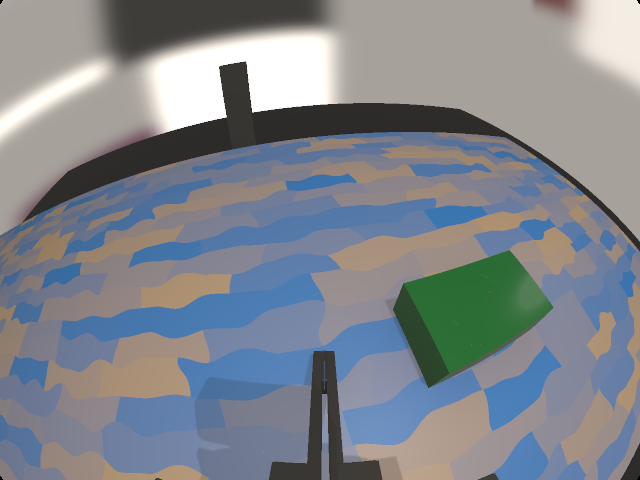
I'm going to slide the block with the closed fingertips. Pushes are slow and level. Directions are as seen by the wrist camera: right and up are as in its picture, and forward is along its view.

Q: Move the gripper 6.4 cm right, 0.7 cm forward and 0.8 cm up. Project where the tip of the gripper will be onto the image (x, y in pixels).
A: (427, 333)

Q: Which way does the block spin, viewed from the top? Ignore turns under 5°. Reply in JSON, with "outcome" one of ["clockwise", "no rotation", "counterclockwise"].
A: {"outcome": "no rotation"}

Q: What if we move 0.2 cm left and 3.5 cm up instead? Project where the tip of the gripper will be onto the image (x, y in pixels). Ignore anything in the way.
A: (320, 297)
